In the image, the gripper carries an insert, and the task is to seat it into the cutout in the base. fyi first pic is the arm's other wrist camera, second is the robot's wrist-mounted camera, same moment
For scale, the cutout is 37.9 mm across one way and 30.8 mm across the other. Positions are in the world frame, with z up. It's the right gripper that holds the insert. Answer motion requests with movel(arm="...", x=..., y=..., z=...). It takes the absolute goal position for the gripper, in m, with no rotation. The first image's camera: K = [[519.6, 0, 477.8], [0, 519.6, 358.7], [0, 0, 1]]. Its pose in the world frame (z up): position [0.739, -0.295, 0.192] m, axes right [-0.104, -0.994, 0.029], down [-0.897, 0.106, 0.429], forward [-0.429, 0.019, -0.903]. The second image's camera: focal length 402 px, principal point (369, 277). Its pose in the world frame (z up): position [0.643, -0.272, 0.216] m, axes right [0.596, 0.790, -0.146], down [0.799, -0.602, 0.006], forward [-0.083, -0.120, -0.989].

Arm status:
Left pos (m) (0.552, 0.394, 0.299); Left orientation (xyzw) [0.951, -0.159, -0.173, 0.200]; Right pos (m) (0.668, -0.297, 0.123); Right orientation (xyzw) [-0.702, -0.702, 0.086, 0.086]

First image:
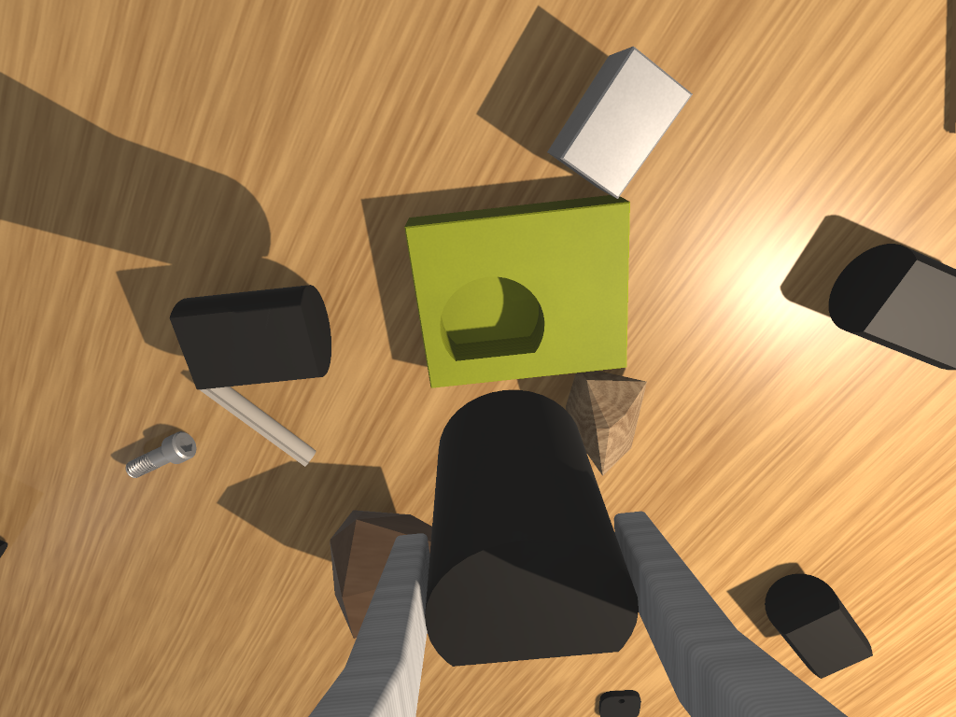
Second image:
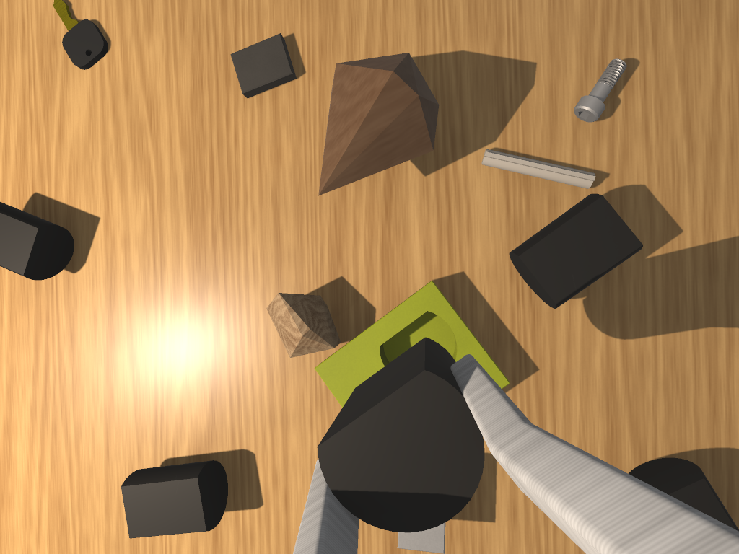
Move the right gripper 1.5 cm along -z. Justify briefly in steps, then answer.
Now at (0.668, -0.297, 0.123)
Move by (0.000, 0.000, -0.015)
x: 0.668 + 0.000 = 0.668
y: -0.297 + 0.000 = -0.297
z: 0.123 - 0.015 = 0.108
So: movel(arm="right", x=0.668, y=-0.297, z=0.108)
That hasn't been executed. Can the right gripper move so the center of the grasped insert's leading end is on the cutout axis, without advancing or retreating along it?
movel(arm="right", x=0.669, y=-0.297, z=0.123)
